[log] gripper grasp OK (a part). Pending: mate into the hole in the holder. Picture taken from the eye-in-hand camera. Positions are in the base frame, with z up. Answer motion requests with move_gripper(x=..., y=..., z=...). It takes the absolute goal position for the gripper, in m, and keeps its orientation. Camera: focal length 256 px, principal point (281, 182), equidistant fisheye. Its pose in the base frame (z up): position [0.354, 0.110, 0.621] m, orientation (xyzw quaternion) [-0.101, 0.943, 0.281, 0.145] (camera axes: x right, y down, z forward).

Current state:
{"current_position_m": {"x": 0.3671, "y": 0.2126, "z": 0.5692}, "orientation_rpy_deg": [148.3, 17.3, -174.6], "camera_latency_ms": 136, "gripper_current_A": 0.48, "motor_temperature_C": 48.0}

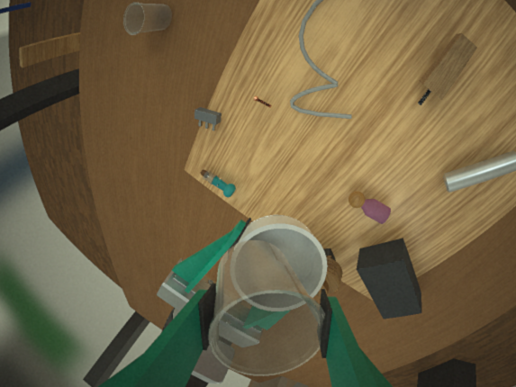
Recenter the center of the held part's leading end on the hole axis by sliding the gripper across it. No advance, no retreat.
move_gripper(x=0.3534, y=0.2127, z=0.5638)

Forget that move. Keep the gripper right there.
move_gripper(x=0.3671, y=0.2126, z=0.5692)
